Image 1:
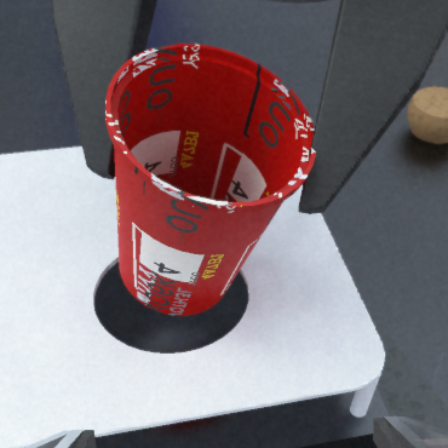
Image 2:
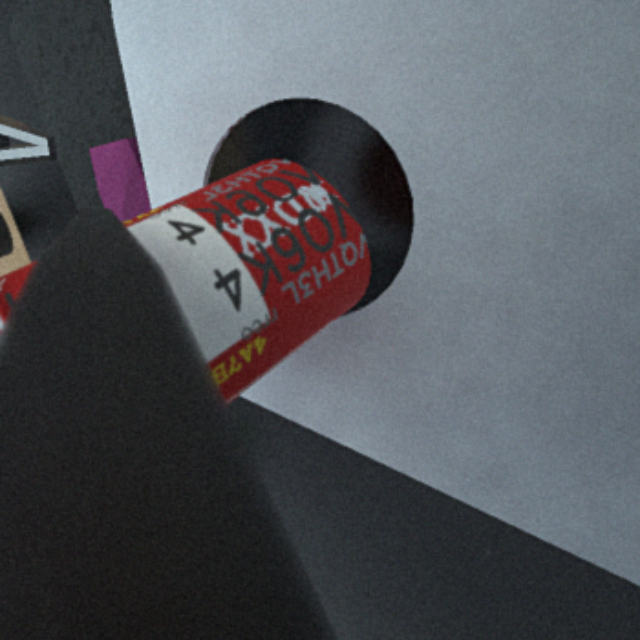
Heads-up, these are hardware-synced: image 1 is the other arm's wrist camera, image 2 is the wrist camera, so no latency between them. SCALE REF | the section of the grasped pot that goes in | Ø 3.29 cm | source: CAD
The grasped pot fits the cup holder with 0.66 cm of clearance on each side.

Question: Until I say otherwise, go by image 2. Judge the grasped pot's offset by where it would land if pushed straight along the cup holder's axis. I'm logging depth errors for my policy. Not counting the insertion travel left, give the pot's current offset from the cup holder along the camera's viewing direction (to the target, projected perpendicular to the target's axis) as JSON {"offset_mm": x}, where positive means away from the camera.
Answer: {"offset_mm": -3}
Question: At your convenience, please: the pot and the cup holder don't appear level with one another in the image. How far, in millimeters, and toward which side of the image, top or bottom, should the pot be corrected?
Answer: Toward the top, 4 mm
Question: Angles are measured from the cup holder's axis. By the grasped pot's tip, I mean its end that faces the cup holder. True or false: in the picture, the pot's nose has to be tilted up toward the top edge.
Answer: False
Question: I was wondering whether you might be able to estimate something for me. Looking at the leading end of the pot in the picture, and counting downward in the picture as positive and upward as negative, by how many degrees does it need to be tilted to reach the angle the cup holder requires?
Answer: +3°
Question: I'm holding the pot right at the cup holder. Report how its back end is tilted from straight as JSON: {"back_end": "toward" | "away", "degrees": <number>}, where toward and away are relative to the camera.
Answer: {"back_end": "away", "degrees": 17}
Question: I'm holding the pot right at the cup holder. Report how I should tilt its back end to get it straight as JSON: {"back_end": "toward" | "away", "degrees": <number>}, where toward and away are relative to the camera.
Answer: {"back_end": "toward", "degrees": 17}
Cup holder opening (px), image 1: (171, 292)
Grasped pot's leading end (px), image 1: (175, 267)
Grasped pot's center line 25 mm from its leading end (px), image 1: (190, 213)
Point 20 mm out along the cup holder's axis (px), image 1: (166, 240)
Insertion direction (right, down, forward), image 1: [-0.03, 0.60, 0.80]
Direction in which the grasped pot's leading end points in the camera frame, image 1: [-0.25, 0.41, 0.88]
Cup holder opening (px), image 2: (284, 220)
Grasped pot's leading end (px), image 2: (292, 240)
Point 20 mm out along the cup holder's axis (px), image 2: (217, 253)
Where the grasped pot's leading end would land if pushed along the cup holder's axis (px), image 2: (307, 231)
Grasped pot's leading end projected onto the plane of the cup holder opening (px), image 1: (176, 279)
